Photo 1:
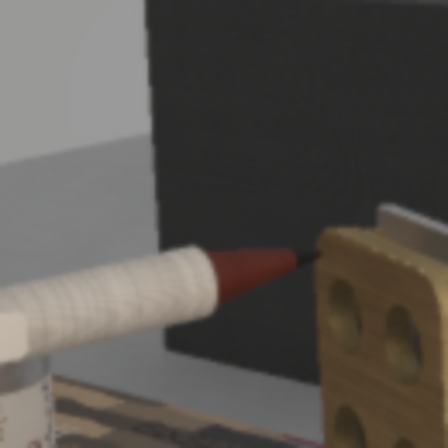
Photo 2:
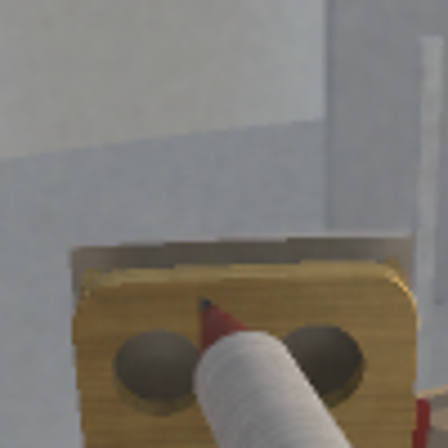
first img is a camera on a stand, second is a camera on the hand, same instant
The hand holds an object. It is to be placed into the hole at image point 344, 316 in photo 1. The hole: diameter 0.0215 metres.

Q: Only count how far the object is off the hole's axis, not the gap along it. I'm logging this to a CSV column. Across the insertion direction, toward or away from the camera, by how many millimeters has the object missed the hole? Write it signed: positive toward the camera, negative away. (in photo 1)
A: 16
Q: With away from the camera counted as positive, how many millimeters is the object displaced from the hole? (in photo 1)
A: -16 mm
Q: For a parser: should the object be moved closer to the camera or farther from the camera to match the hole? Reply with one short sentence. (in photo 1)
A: It should be moved farther from the camera.
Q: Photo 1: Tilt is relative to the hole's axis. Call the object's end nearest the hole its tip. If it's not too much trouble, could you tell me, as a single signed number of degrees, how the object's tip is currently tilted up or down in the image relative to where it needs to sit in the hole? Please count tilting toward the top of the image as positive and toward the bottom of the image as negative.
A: +4°
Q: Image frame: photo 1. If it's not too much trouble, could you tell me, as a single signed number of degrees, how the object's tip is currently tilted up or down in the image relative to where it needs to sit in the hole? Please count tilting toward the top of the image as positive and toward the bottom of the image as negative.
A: +4°
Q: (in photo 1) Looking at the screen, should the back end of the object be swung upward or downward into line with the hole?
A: upward
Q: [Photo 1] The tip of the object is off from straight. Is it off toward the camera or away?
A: away
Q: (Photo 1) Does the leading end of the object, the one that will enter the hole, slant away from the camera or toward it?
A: away
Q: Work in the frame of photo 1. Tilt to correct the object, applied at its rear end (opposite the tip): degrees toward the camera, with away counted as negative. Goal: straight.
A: -11°
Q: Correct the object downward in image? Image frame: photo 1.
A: Yes
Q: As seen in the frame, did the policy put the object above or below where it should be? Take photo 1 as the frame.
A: Above
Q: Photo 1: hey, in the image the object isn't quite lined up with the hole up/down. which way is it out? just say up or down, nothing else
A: up
